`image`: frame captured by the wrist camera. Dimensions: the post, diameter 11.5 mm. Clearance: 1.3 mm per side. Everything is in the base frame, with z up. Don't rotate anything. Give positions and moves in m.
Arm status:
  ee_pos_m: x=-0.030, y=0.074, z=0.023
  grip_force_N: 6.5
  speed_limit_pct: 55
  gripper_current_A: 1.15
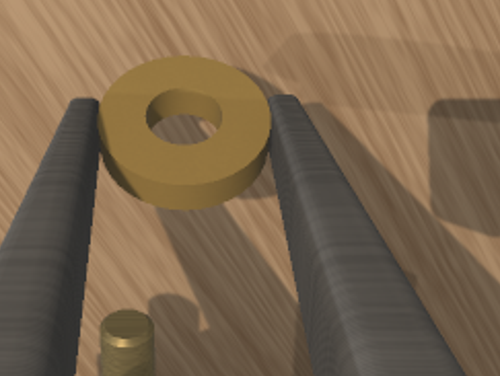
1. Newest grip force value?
6.5 N
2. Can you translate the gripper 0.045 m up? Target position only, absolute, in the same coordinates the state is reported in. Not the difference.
x=-0.030, y=0.074, z=0.068
